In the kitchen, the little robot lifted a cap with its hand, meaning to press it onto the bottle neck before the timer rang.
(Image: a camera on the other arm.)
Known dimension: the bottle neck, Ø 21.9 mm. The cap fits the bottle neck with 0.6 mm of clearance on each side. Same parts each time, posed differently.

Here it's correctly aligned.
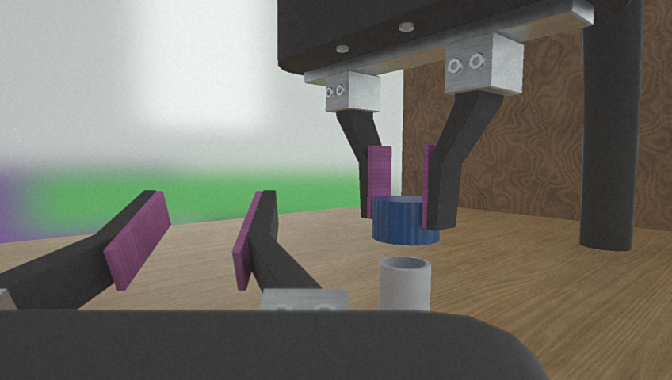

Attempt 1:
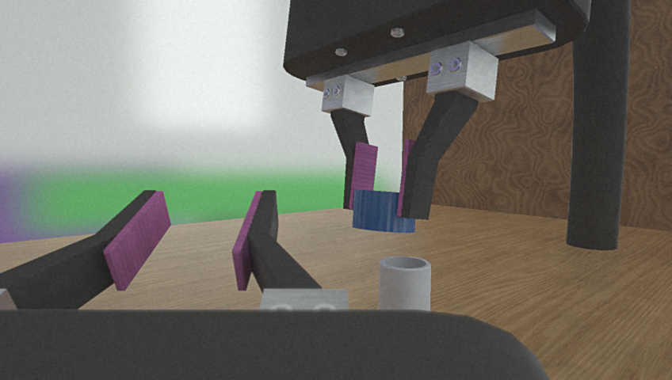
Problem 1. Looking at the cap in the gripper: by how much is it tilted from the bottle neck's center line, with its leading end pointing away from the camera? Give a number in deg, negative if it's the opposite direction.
-7
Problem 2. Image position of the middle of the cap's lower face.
[382, 229]

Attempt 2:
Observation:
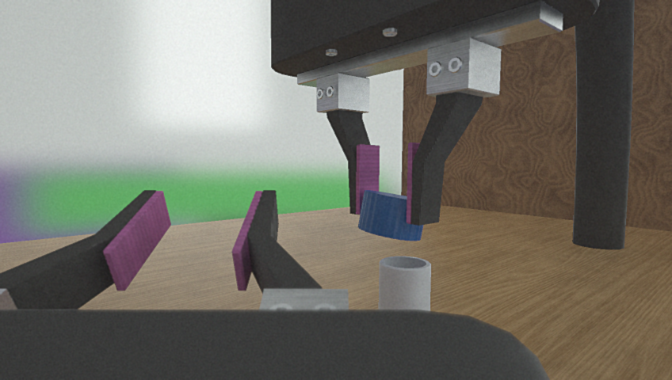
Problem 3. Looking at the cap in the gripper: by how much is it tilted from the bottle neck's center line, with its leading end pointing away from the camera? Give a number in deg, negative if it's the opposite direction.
-3
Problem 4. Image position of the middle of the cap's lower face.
[388, 232]

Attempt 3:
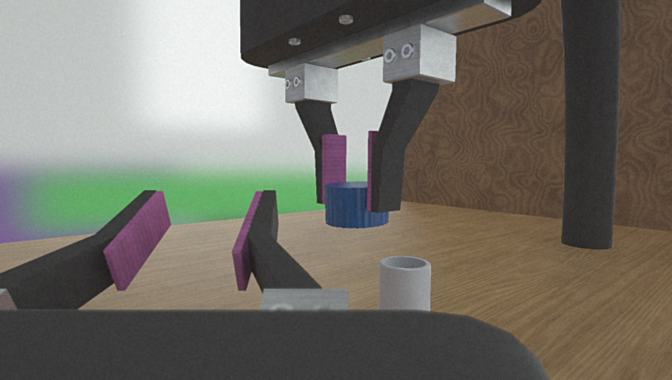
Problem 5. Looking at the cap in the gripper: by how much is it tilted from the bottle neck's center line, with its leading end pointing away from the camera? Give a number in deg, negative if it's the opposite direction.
2
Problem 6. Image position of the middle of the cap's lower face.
[356, 221]

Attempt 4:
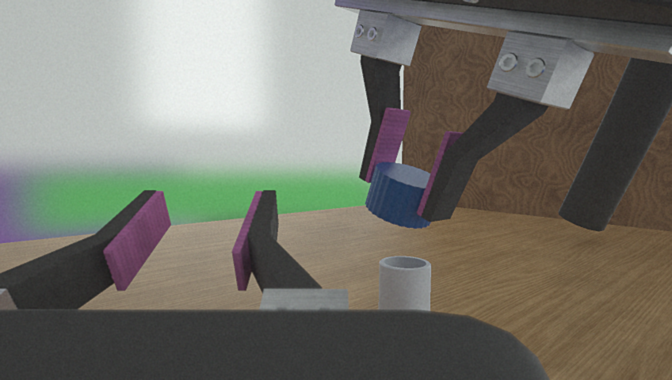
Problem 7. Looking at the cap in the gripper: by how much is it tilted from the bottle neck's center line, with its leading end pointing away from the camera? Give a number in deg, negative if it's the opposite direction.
14
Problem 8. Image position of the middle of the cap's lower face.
[397, 211]

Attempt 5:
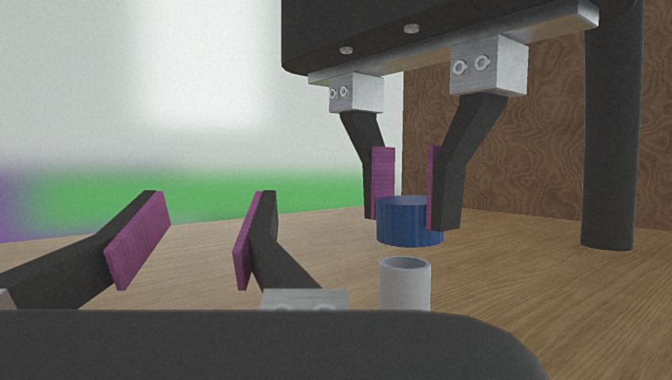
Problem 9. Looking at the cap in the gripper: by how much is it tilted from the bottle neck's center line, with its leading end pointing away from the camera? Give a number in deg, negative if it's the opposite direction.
3
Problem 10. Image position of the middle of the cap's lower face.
[409, 238]

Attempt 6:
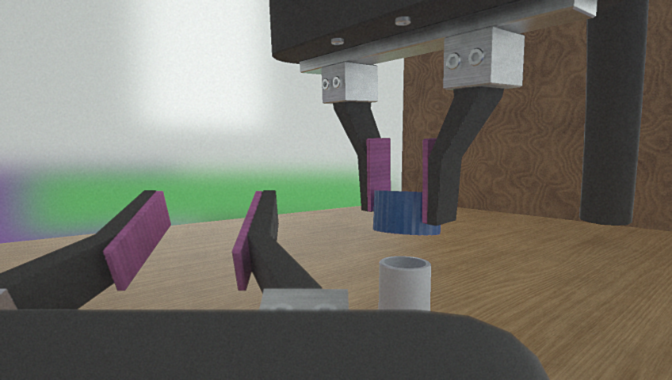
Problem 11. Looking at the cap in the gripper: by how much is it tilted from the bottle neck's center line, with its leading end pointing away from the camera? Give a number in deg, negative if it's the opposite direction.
-6
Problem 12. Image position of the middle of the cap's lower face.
[406, 231]

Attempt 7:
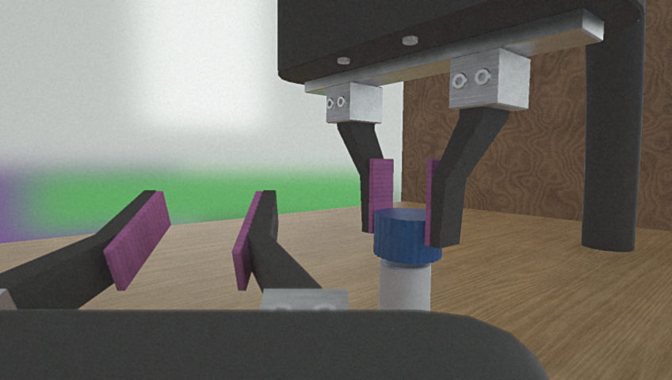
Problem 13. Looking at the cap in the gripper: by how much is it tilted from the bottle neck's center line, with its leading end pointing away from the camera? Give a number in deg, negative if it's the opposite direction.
2
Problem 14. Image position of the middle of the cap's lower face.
[406, 253]
